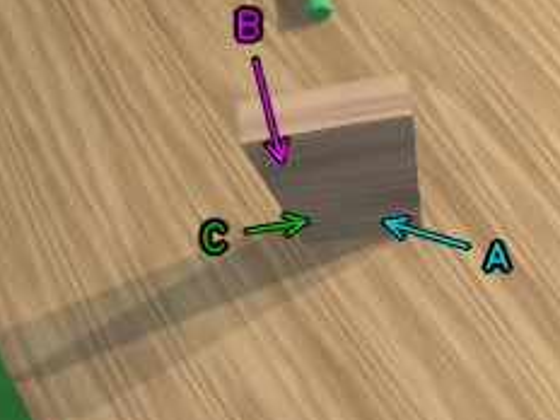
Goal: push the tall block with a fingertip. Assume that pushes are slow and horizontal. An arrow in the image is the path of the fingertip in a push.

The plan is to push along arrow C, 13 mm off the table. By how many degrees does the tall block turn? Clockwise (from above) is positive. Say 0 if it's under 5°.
0
